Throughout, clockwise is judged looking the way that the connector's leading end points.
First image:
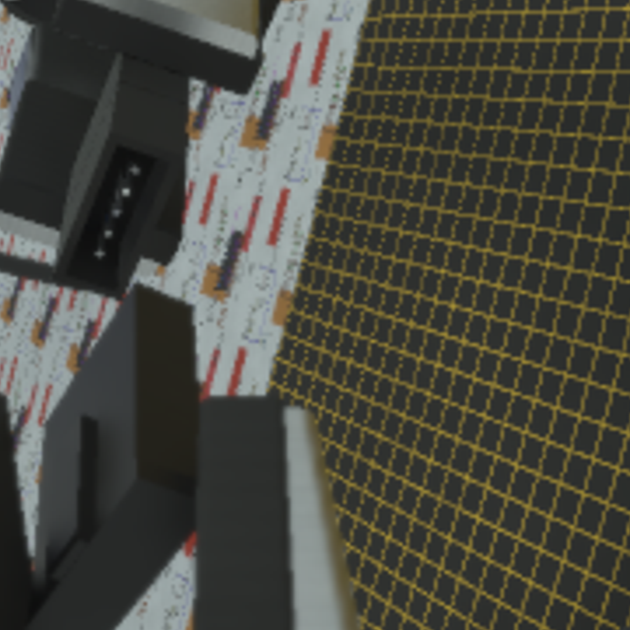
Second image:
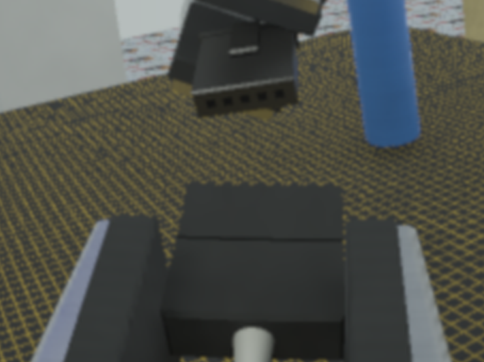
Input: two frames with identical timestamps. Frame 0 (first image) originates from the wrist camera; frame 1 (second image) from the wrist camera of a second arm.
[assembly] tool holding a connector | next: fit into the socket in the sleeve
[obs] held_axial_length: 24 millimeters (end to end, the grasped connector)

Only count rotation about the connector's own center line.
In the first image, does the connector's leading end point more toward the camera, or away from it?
away
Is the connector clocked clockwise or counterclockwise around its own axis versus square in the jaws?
clockwise
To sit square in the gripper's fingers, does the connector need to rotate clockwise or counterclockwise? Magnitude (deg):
counterclockwise, 29°
